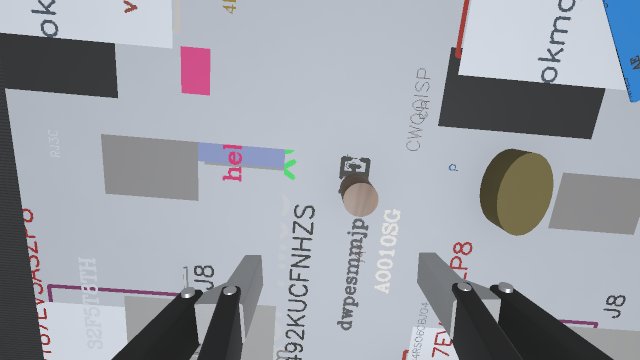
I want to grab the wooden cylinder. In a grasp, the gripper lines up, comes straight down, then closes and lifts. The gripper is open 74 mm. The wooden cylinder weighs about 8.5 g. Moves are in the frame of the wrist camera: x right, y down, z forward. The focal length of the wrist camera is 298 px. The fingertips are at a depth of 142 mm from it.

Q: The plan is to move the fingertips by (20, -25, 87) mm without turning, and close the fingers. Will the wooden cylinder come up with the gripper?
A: Yes.

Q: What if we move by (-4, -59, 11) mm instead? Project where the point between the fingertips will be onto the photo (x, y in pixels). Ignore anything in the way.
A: (331, 147)

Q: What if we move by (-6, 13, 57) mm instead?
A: (324, 263)

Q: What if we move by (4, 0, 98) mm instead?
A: (337, 232)

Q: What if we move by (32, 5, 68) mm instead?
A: (378, 247)

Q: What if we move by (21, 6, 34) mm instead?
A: (372, 261)
